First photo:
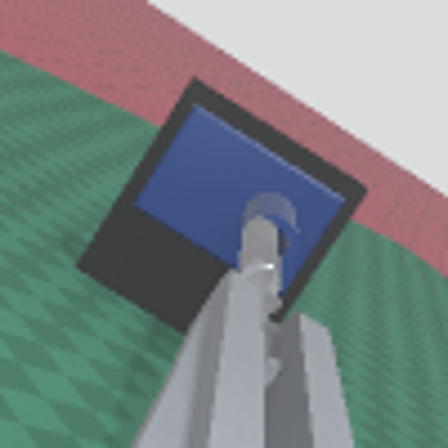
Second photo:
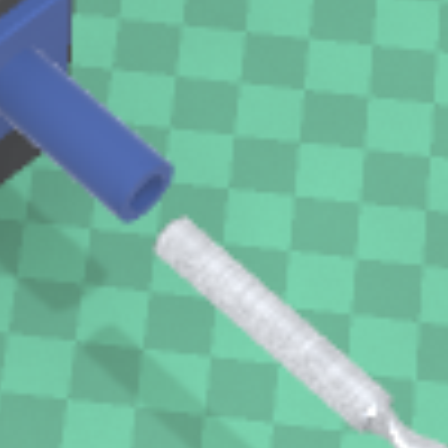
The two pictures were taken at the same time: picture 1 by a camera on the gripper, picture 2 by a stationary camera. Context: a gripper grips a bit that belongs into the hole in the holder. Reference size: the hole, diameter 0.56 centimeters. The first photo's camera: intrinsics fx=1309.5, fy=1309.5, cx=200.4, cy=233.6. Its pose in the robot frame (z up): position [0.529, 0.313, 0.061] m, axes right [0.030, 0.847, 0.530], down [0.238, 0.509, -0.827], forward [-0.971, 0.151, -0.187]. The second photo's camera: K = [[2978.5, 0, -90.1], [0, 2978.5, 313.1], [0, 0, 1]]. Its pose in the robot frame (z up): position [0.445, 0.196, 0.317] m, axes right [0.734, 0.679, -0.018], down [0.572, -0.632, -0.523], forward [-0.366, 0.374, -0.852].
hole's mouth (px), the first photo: (270, 243)
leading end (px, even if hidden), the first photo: (259, 234)
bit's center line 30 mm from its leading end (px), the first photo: (259, 278)
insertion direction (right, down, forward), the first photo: [0.05, -0.19, 0.98]
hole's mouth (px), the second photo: (146, 193)
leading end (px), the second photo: (168, 233)
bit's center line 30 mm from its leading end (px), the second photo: (357, 398)
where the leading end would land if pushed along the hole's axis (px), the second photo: (130, 199)
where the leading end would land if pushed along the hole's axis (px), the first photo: (260, 226)
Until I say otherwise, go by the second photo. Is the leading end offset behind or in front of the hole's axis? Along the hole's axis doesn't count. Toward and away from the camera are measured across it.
in front
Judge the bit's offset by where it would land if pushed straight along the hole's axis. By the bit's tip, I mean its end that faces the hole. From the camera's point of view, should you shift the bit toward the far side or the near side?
The far side
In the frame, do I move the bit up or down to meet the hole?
up
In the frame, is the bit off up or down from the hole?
down
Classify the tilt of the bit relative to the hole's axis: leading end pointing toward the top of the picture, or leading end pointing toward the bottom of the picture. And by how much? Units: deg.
0°
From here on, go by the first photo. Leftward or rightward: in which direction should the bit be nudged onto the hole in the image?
Rightward
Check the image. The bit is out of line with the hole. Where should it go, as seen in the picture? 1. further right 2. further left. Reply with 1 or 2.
1
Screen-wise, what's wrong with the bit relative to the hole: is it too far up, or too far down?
It's too far up on the screen.
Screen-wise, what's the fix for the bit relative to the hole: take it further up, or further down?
Take it further down on the screen.
